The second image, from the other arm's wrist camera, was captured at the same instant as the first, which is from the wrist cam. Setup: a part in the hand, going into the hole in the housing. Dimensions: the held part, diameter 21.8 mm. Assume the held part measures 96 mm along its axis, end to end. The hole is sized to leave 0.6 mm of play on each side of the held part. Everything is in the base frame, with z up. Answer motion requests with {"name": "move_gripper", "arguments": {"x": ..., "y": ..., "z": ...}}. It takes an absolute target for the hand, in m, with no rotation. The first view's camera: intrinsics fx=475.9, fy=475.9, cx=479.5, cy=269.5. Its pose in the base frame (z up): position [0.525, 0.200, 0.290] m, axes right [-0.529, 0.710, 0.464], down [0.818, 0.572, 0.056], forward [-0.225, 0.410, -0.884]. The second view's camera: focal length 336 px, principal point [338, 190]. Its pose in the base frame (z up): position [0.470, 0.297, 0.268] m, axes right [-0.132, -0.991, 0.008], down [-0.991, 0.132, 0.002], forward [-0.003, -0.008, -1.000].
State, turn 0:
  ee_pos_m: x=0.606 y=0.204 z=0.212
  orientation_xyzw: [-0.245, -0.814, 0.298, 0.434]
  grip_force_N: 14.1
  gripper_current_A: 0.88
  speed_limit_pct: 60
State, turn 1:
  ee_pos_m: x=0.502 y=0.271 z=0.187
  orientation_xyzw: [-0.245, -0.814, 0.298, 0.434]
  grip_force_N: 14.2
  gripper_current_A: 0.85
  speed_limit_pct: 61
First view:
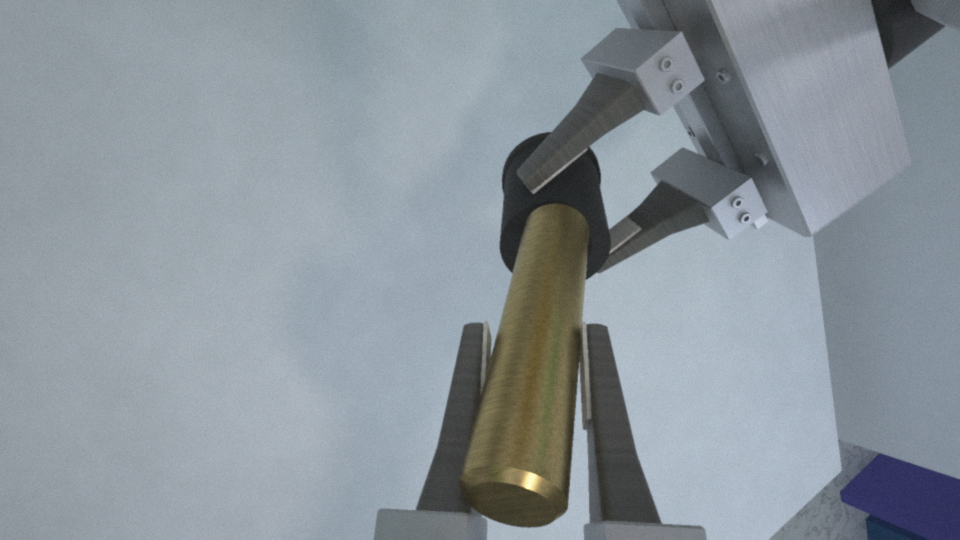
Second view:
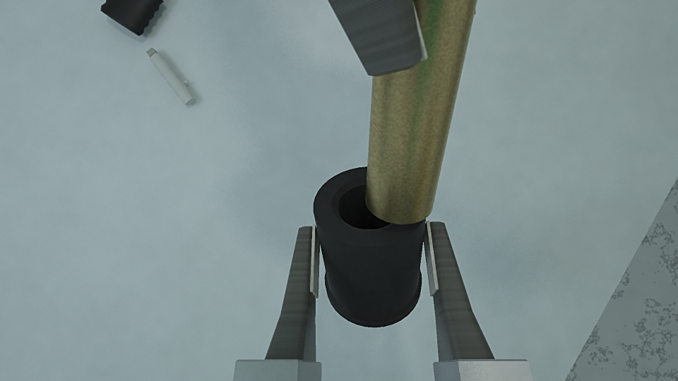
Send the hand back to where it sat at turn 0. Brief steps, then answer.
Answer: Now at x=0.502 y=0.271 z=0.187
Move by x=0.104 y=-0.067 z=0.025
x: 0.502 + 0.104 = 0.606
y: 0.271 - 0.067 = 0.204
z: 0.187 + 0.025 = 0.212
Final answer: {"name": "move_gripper", "arguments": {"x": 0.606, "y": 0.204, "z": 0.212}}
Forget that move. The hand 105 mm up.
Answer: {"name": "move_gripper", "arguments": {"x": 0.502, "y": 0.271, "z": 0.292}}
